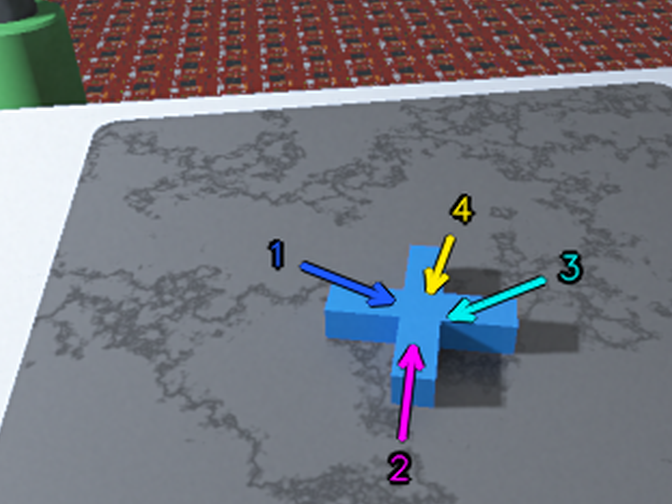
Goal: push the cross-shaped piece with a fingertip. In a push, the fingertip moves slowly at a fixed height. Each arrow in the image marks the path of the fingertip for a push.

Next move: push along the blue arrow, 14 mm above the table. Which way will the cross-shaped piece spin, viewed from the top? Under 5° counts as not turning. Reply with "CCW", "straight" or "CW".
CCW
